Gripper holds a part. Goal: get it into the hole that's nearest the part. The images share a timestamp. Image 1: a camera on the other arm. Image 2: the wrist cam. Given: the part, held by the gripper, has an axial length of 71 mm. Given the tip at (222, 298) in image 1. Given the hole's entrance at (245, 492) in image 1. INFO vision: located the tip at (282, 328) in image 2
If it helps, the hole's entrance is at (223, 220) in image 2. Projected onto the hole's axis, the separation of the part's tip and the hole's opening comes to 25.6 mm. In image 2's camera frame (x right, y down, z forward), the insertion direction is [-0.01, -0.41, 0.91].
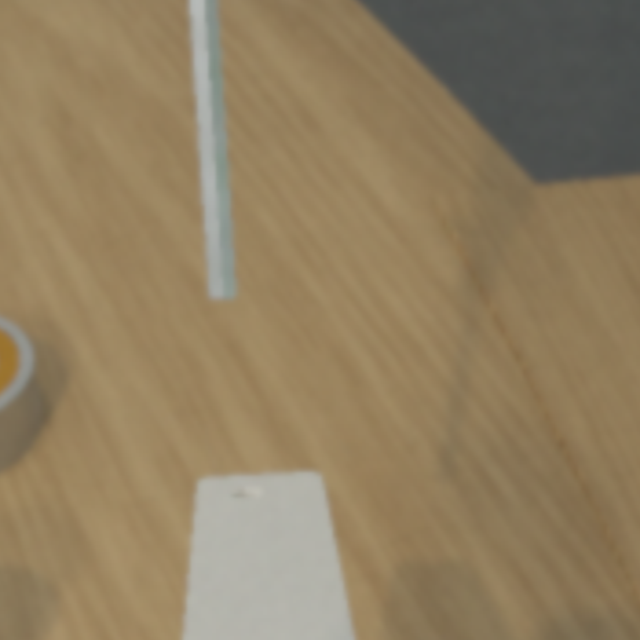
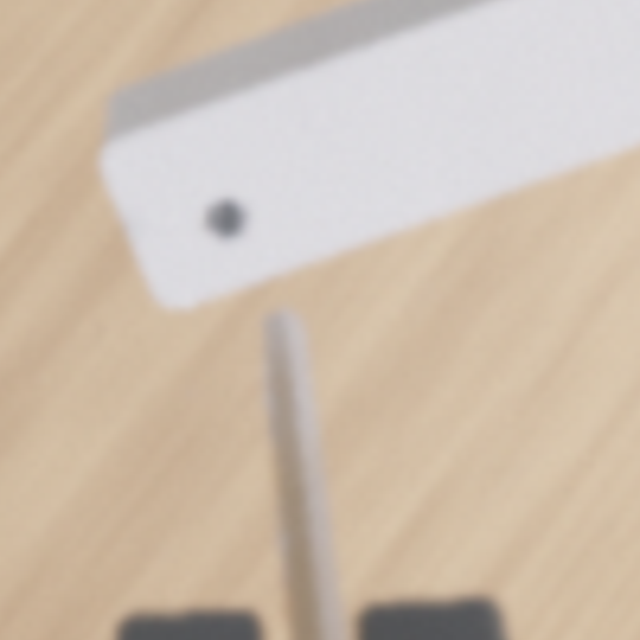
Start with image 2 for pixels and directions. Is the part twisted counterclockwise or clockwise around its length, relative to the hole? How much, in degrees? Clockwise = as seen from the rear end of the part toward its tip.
Can't tell exactly from this view: probably between 15° clockwise and 20° counterclockwise. I'd look again from closer, or from another side.
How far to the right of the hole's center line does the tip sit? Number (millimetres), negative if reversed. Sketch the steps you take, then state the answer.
Tip at (282, 328), hole at (223, 220)
Gap along the axis ≈ 25.6 mm
Pushed straight in, it lands at (269, 218)
Its miss has a component of 45.9 px right
Scale that way ≈ 11.71 px/mm
Offset = 45.9 / 11.71 = 3.9 mm
Answer: 3.9
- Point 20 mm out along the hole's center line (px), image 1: (235, 338)
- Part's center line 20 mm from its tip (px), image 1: (212, 133)
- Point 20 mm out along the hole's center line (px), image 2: (228, 304)
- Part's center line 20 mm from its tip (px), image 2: (294, 435)
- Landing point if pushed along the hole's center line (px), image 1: (235, 501)
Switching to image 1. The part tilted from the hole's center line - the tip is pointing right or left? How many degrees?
0°
